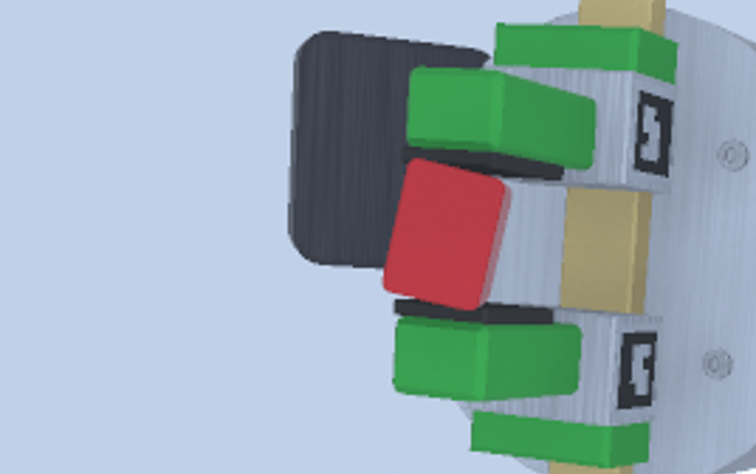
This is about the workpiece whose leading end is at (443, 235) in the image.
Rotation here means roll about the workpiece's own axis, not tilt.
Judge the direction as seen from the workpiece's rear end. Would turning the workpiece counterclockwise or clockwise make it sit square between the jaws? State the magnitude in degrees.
clockwise, 9°

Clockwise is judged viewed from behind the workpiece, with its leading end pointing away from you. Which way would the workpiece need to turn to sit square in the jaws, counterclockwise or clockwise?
clockwise

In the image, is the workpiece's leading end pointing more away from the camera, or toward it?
toward
